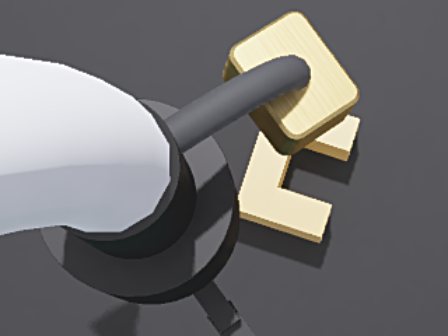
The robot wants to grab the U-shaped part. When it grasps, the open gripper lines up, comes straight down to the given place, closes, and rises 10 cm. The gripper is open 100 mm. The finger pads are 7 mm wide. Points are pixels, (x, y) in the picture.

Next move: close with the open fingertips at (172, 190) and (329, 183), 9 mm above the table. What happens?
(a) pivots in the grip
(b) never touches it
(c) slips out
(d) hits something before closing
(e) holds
e
